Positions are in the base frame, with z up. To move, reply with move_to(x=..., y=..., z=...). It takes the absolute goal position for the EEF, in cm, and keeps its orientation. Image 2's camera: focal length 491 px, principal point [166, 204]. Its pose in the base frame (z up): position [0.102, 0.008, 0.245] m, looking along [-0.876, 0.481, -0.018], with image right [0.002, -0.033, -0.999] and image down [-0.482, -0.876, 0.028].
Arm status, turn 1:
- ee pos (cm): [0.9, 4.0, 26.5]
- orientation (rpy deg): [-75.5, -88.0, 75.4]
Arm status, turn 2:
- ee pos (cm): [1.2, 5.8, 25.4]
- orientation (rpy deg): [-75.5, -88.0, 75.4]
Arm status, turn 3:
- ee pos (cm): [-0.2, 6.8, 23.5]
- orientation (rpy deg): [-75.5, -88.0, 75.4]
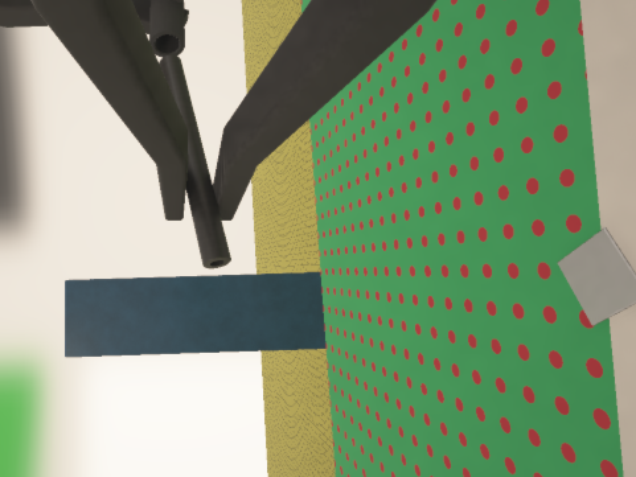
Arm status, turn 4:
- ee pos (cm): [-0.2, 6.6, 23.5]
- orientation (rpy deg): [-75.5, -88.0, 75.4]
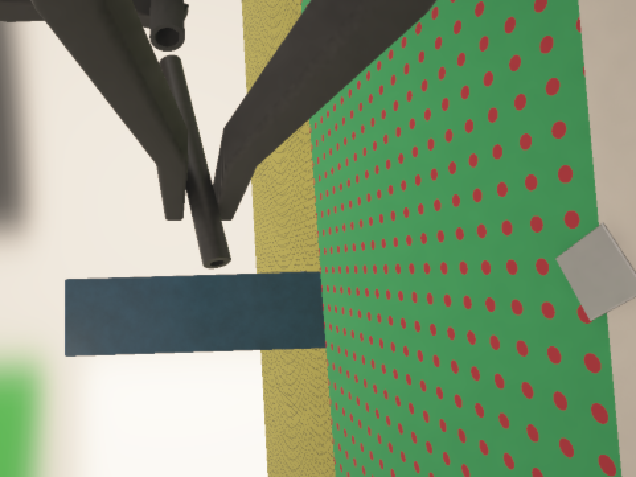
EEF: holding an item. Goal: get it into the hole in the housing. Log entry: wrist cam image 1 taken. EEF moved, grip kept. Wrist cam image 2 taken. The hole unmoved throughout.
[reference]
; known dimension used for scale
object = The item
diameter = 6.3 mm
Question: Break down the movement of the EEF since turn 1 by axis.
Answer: [-1.1, 2.6, -3.0]
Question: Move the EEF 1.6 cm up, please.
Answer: move_to(x=-0.2, y=6.6, z=25.1)
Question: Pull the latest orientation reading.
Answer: [-75.5, -88.0, 75.4]
